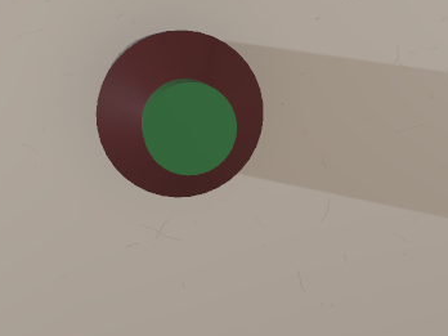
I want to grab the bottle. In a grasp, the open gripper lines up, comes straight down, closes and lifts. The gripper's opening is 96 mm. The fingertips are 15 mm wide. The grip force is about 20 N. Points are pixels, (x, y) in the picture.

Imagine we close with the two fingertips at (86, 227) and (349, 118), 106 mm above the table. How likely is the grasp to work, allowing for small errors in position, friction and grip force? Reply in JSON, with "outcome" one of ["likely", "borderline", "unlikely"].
{"outcome": "unlikely"}
